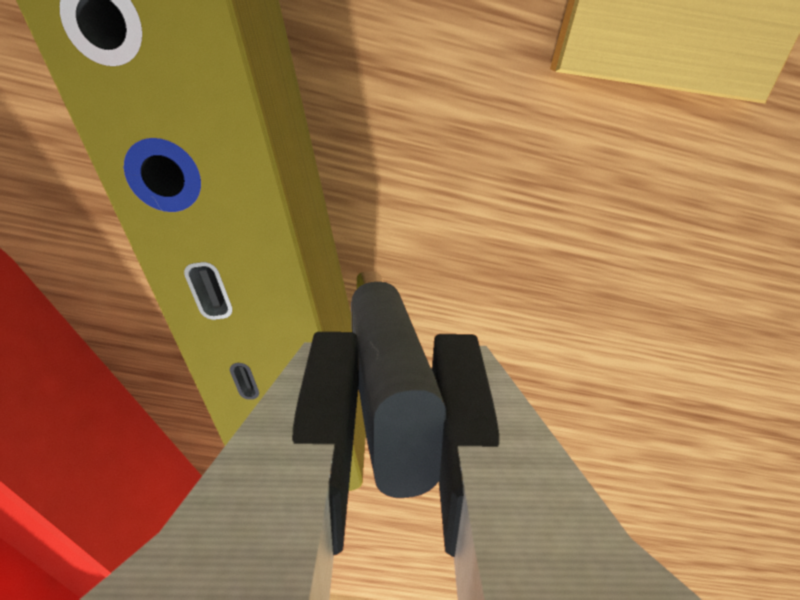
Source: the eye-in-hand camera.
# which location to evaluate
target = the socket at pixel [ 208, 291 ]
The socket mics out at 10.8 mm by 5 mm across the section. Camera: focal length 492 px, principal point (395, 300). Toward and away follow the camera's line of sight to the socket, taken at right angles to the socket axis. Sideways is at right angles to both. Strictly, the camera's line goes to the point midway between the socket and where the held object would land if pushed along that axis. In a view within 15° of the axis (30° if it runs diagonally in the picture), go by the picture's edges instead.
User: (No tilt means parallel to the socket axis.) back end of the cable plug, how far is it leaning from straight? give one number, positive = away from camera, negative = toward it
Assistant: -11°

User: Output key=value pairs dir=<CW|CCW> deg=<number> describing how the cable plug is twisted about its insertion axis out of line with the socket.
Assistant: dir=CW deg=10

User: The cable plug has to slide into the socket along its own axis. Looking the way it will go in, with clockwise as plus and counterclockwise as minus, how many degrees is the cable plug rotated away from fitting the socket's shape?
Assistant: +10°

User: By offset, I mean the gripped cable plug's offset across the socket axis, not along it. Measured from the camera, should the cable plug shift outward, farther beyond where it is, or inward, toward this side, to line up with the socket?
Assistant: Outward

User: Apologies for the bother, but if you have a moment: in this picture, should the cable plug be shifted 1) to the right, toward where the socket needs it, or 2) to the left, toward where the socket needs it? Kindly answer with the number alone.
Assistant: 2

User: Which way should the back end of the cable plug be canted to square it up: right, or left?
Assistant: It should be canted left.

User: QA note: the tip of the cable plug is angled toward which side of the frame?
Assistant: Left
